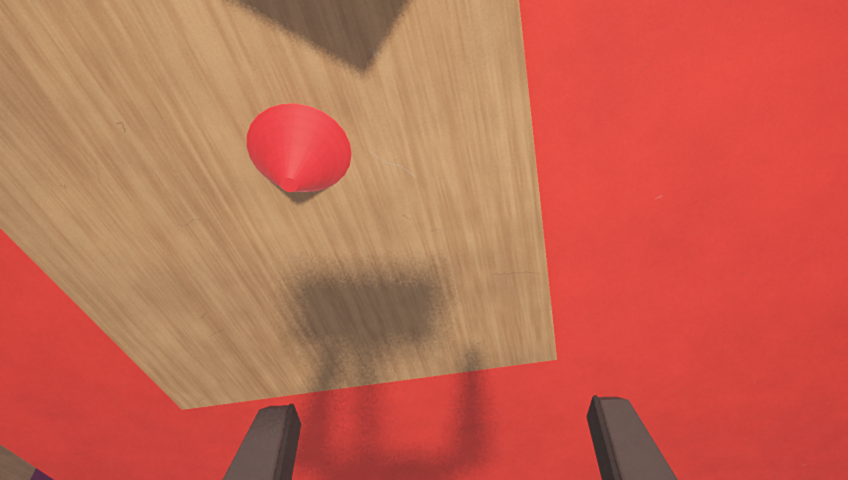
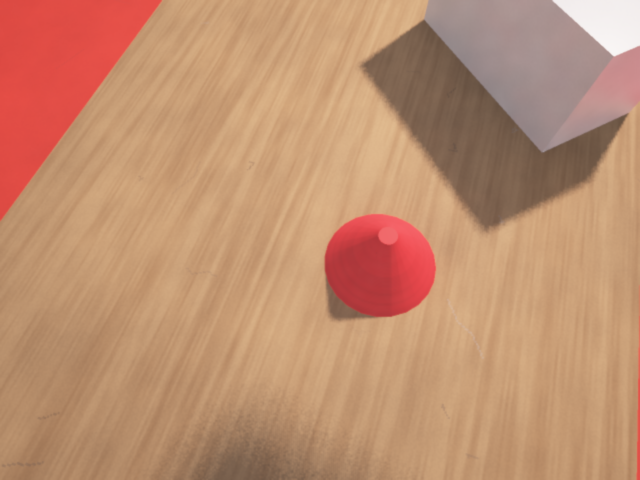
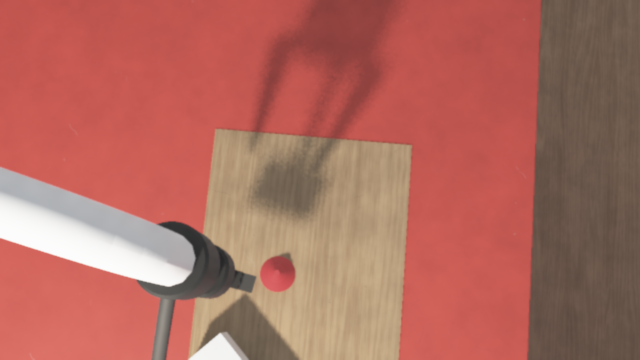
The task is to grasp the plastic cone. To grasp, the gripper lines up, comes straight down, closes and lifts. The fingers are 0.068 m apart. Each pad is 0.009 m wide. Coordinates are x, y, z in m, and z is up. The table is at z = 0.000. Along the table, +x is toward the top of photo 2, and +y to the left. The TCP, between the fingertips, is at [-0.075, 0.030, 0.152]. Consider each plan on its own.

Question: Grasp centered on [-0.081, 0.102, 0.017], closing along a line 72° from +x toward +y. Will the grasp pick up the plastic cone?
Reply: No.

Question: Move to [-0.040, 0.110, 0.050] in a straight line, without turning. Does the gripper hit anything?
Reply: No.

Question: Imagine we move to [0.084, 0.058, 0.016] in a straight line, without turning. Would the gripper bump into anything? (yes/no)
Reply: yes
